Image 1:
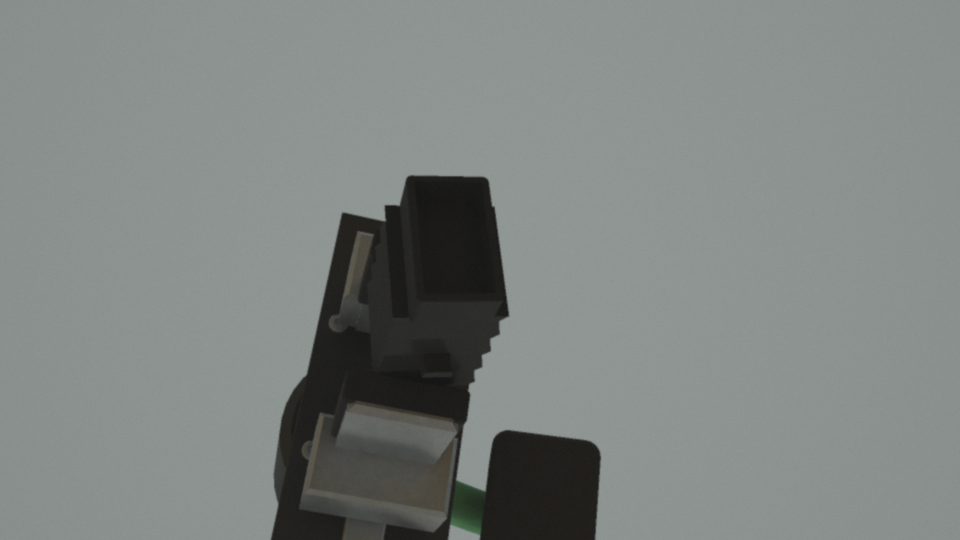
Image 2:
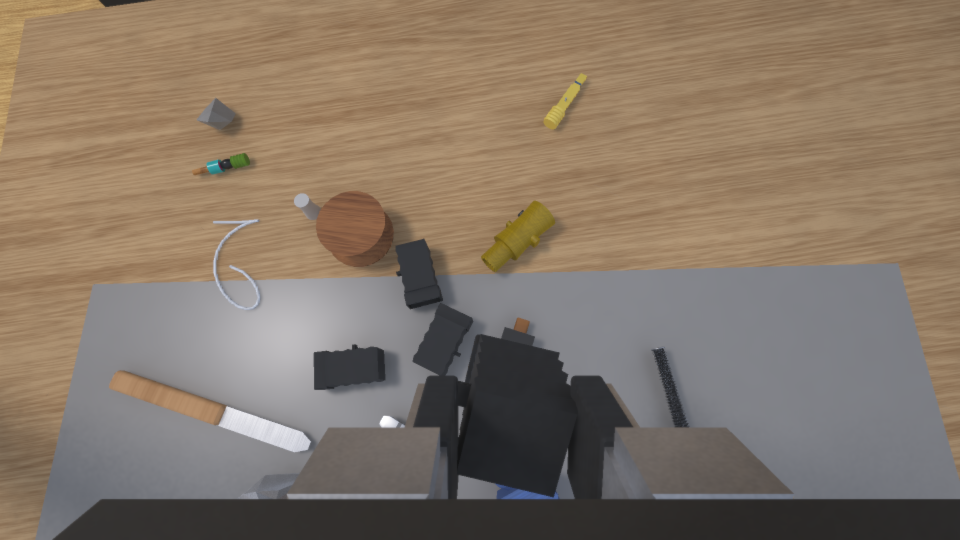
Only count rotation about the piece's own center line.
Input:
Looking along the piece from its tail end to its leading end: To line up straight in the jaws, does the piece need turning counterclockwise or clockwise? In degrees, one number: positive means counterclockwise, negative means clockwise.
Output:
+13

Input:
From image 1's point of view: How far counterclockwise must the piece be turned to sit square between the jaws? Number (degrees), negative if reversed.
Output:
-13

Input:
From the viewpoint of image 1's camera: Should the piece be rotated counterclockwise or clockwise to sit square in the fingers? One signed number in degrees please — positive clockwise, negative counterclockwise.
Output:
+13
